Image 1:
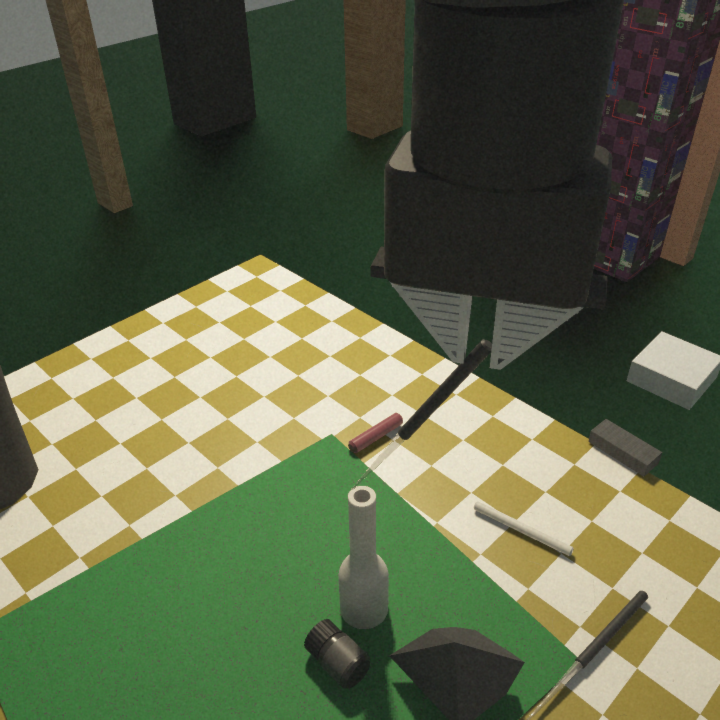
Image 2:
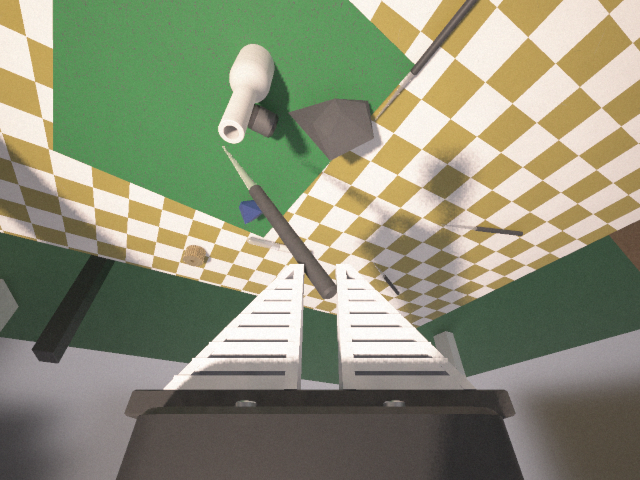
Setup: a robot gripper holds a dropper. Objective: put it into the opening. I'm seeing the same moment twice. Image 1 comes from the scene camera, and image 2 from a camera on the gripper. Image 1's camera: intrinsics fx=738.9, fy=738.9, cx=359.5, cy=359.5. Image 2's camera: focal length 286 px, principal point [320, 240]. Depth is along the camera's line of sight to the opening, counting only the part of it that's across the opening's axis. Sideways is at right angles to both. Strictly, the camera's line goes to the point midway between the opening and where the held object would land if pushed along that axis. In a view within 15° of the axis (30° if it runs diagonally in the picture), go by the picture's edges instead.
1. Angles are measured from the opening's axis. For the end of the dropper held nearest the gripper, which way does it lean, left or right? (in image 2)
right
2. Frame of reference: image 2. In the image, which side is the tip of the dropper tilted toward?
Left
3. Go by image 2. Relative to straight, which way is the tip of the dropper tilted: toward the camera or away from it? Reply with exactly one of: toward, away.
away
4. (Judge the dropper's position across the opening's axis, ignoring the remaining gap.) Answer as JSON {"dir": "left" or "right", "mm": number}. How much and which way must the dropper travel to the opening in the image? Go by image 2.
{"dir": "right", "mm": 1}
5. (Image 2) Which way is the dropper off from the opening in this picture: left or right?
left
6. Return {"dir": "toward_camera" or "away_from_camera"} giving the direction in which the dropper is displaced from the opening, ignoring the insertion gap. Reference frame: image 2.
{"dir": "away_from_camera"}
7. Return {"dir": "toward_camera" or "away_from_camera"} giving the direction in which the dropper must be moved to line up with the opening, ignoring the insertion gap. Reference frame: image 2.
{"dir": "toward_camera"}
